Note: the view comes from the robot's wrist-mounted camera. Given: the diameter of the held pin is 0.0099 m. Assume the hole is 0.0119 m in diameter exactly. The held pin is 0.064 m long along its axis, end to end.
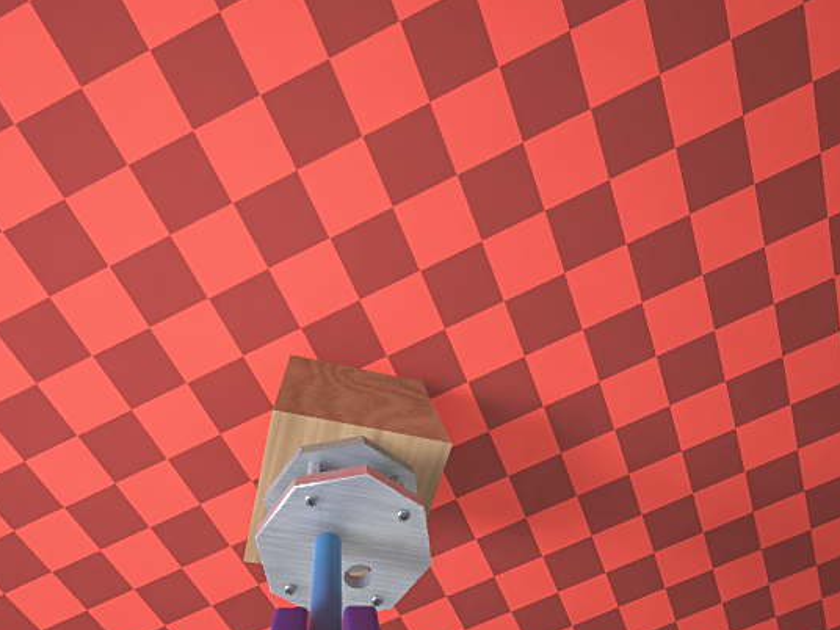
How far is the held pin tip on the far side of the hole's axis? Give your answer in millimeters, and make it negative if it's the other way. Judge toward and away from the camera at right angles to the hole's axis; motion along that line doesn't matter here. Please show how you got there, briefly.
Tip at (327, 543), hole at (359, 576)
Gap along the axis ≈ 2.8 mm
Pushed straight in, it lands at (328, 538)
Its miss has a component of 40.0 px closer to the camera
Scale that way ≈ 2.12 px/mm
Offset = 40.0 / 2.12 = 18.9 mm
=> -18.9
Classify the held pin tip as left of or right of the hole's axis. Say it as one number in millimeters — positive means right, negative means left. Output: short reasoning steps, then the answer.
Tip at (327, 543), hole at (359, 576)
Gap along the axis ≈ 2.8 mm
Pushed straight in, it lands at (328, 538)
Its miss has a component of 30.2 px left
Scale that way ≈ 2.63 px/mm
Offset = 30.2 / 2.63 = 11.5 mm
=> -11.5
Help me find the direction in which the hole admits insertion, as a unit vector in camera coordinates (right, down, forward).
[-0.07, -0.31, 0.95]
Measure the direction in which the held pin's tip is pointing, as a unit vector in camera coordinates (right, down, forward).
[-0.07, -0.31, 0.95]
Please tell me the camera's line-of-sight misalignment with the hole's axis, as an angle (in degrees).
44
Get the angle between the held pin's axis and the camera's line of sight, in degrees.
41
